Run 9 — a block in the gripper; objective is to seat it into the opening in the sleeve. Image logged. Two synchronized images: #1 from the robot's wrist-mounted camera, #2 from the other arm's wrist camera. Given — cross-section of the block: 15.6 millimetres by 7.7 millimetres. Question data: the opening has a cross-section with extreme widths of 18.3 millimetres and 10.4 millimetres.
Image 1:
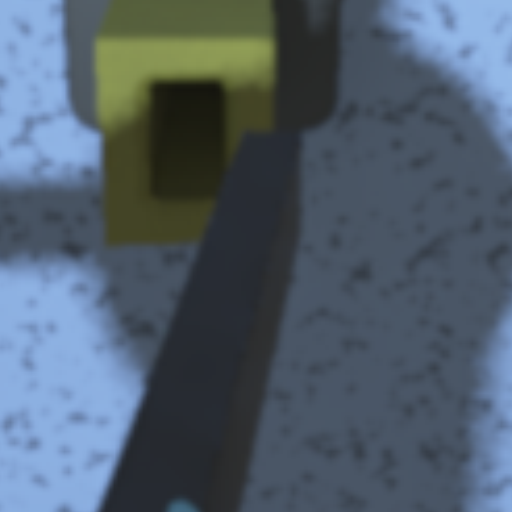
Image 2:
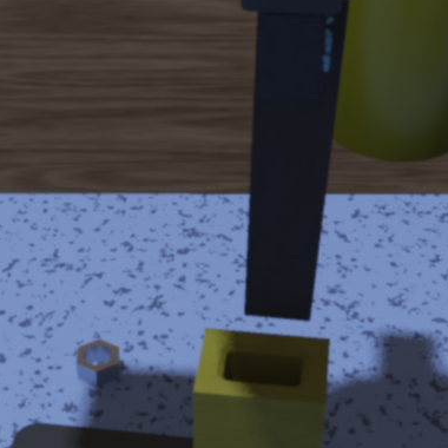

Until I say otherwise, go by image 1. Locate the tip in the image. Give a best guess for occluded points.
(273, 182)

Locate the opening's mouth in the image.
(187, 144)

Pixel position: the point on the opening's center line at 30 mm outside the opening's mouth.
(175, 251)

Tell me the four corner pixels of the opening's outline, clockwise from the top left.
(145, 81), (227, 81), (227, 204), (149, 206)

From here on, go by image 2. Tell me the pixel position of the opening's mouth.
(263, 364)

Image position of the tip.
(278, 309)

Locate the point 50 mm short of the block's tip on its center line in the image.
(292, 142)

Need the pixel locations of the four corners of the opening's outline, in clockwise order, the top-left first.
(226, 346), (303, 353), (301, 383), (222, 376)

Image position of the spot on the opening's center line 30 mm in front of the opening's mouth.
(269, 262)

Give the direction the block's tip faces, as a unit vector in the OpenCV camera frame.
[0.03, 0.60, 0.80]

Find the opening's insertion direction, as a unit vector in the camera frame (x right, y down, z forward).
[0.02, 0.71, 0.71]

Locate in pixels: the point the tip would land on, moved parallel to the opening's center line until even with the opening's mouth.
(276, 333)

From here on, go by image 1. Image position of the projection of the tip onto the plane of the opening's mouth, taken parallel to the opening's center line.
(272, 158)

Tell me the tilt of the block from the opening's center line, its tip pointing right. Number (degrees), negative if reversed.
8

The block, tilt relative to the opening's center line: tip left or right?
right

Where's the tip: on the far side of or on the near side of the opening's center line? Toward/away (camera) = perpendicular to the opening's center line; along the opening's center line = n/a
far side

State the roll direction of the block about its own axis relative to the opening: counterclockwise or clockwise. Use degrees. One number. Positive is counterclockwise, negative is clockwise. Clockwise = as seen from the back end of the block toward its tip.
0

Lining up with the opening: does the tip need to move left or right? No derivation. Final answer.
left
